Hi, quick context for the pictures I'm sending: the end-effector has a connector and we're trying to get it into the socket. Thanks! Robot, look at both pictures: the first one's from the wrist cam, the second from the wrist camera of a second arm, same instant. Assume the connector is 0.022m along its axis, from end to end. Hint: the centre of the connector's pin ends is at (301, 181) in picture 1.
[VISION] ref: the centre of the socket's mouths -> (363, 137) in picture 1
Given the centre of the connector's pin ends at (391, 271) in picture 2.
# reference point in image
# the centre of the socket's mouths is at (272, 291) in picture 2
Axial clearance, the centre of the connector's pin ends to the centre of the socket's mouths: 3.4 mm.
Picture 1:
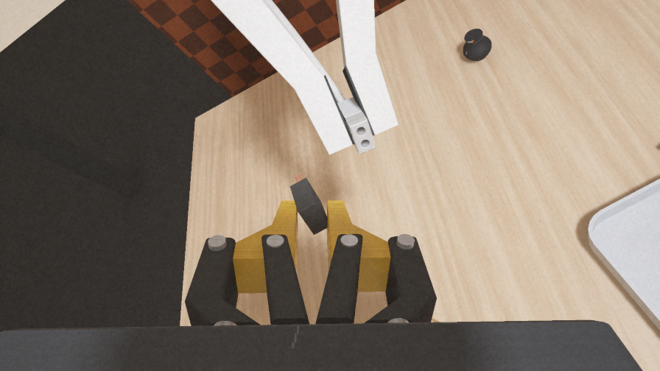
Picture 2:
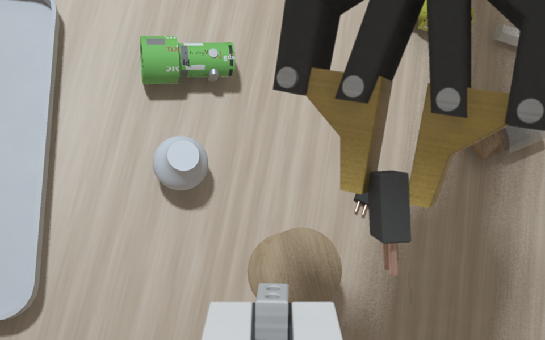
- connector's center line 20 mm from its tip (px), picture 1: (313, 215)
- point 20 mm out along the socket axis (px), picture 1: (378, 164)
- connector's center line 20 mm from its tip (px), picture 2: (387, 180)
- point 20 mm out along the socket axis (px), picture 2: (274, 198)
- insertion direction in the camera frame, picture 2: [-0.02, 0.99, 0.11]
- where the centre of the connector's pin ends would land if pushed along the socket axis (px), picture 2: (390, 286)
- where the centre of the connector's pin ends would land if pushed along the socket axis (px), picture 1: (300, 177)
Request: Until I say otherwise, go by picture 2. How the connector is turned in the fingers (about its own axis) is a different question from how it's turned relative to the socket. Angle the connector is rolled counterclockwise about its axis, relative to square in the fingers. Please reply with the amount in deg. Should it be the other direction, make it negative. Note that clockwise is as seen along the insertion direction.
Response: 26
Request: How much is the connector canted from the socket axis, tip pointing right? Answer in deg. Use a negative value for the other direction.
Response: 4
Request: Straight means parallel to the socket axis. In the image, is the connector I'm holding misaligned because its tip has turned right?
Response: Yes
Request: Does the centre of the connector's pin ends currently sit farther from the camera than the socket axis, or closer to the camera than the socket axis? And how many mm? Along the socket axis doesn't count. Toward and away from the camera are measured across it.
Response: farther, 7 mm
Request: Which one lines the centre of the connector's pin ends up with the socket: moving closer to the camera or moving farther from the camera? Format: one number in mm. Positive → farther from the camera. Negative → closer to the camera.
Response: -7
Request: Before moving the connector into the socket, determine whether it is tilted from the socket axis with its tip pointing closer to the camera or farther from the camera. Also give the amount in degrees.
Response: closer, 3 deg
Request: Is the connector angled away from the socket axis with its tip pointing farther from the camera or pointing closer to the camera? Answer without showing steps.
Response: closer
